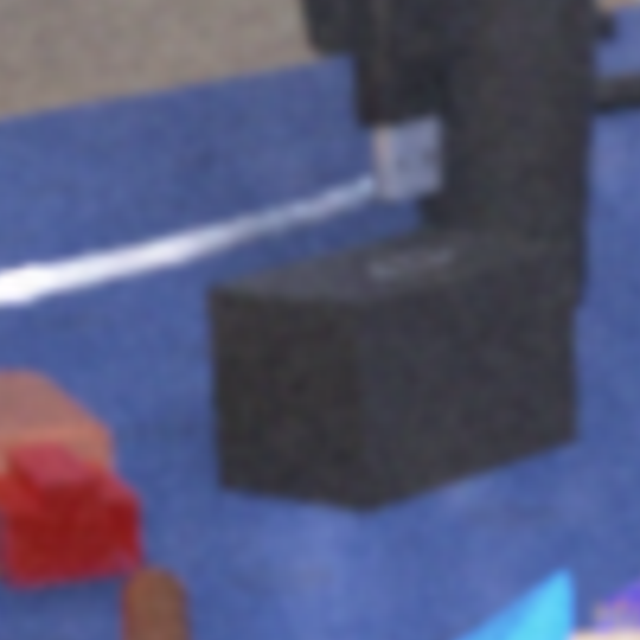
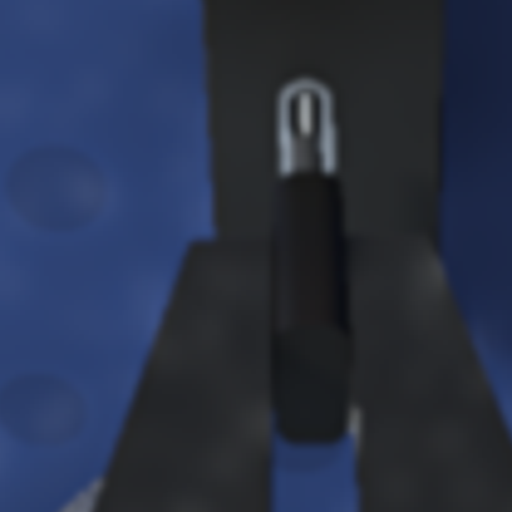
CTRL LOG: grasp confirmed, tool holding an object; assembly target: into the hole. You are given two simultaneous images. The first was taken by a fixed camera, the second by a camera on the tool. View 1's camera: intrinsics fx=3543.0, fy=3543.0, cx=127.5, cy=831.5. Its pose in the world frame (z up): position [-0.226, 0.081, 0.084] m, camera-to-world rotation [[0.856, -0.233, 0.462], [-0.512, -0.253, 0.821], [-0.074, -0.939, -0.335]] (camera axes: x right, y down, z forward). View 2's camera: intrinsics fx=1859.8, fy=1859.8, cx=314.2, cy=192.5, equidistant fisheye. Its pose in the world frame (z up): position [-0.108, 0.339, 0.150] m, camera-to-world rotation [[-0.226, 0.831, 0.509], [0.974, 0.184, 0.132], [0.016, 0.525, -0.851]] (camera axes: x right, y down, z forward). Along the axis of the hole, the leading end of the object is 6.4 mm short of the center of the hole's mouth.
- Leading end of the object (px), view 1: [406, 195]
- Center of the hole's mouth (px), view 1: [409, 262]
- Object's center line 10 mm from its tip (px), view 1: [401, 88]
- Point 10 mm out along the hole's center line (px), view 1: [404, 156]
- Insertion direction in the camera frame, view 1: [0.07, 0.94, 0.34]
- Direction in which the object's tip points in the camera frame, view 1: [0.07, 0.94, 0.34]
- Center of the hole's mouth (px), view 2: [306, 135]
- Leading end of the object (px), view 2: [307, 176]
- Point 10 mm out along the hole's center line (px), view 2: [307, 200]
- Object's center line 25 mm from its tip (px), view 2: [311, 371]
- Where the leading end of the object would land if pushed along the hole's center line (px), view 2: [306, 135]
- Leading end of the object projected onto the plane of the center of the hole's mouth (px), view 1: [409, 262]
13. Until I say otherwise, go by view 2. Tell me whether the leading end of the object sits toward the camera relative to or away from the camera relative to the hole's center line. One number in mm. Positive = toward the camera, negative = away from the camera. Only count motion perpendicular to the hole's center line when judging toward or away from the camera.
0
